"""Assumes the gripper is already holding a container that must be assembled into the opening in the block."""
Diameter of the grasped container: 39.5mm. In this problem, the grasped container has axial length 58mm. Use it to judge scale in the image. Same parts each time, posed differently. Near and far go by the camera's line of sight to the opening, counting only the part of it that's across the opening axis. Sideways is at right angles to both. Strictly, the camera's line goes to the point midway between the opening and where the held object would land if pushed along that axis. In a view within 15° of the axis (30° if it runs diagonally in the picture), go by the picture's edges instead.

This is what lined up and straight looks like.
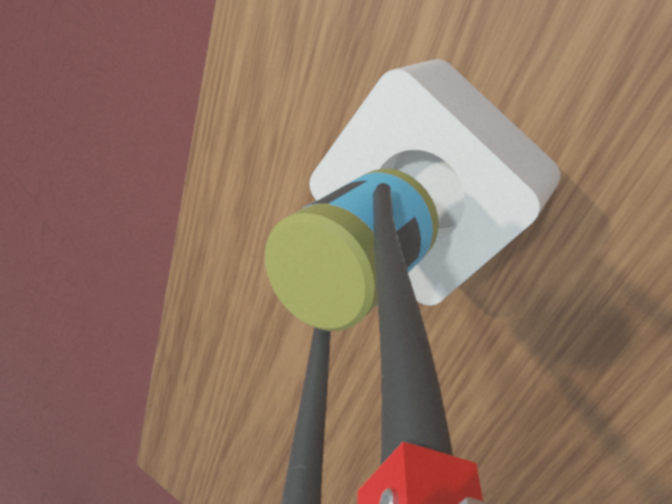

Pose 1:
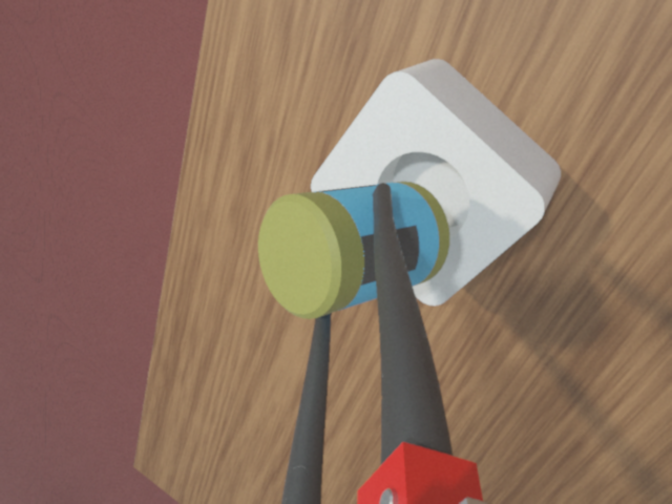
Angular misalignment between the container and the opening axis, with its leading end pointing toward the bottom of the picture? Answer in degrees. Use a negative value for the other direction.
9
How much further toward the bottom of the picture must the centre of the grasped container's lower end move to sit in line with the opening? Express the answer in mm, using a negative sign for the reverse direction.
-2.8

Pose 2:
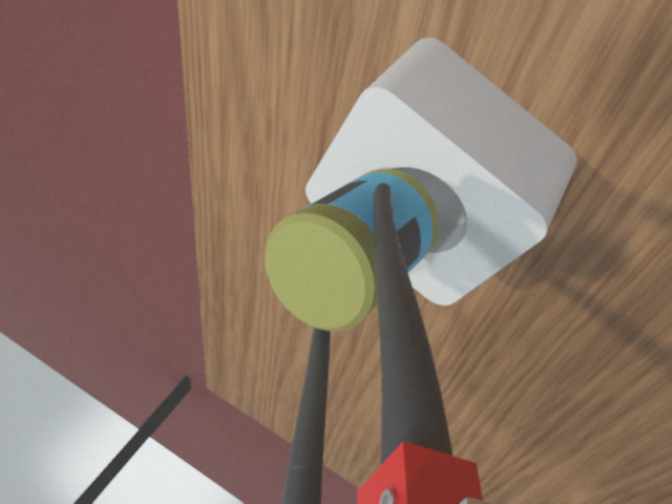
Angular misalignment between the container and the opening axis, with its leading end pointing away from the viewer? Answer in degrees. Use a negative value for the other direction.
16

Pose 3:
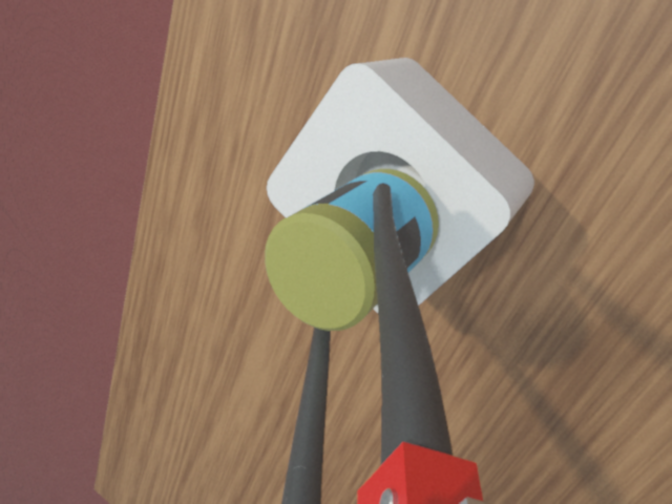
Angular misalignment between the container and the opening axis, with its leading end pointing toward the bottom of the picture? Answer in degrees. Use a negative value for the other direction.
-2
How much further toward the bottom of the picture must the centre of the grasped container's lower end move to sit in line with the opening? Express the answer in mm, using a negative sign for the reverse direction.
-4.1

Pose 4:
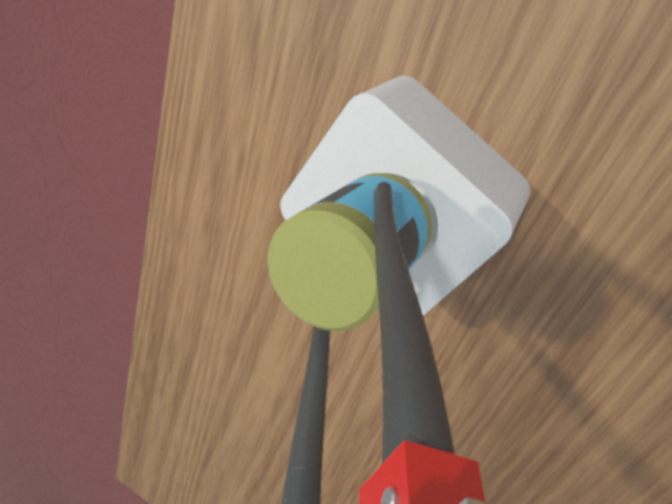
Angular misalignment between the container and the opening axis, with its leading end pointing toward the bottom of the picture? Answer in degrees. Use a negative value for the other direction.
5
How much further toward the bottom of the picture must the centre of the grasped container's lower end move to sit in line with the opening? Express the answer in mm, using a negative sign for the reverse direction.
6.2

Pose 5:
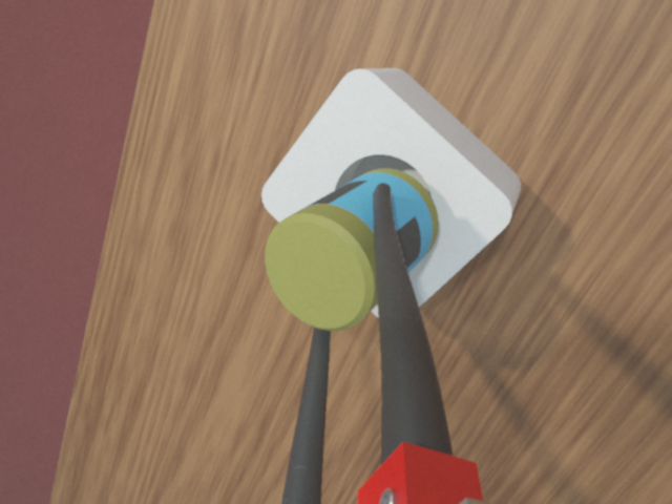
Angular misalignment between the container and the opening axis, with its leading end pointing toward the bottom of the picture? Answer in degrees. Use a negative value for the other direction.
-5
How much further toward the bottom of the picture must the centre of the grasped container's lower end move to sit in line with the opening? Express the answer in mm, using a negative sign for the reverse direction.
-2.5

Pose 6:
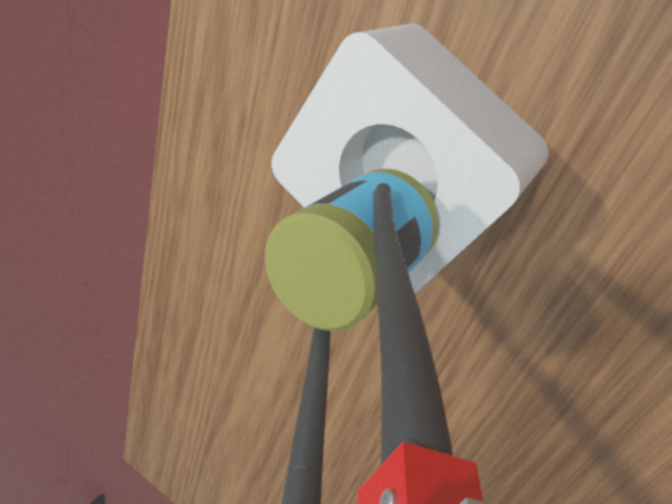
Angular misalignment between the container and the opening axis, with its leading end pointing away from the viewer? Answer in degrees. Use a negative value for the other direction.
2
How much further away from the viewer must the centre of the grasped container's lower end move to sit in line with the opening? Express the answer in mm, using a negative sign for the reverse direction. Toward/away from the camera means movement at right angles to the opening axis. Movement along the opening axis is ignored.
-7.3

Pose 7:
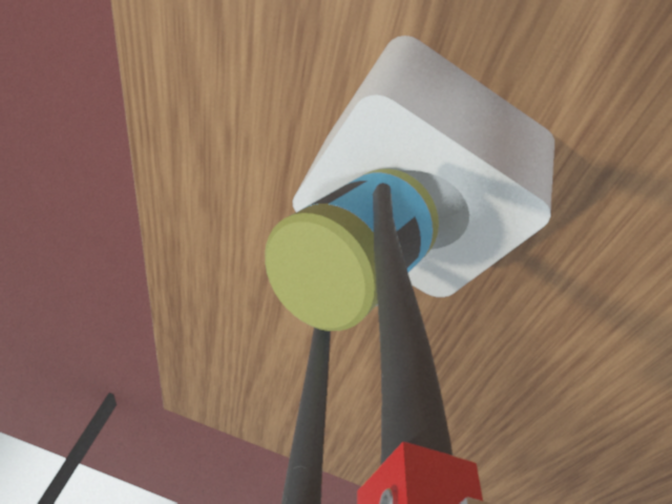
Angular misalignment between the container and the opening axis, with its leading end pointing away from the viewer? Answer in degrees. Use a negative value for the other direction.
17
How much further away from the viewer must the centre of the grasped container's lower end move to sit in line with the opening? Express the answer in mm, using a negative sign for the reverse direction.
1.5
